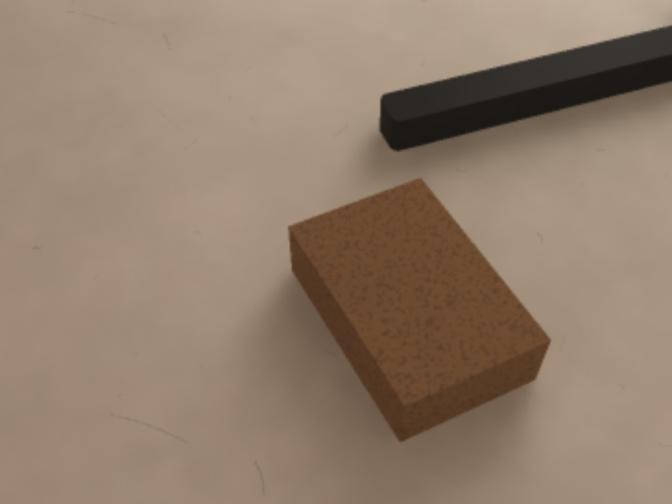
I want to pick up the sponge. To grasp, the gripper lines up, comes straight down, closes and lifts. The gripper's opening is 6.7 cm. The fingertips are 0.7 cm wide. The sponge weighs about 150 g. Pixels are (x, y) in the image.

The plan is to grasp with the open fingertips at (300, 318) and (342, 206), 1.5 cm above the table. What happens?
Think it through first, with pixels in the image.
Way in: clear.
The fingers overlap it by 1.3 cm from their tips.
They meet a corner or a slope.
That's too steep for friction to hold.
Answer: It slips out as the fingers close.
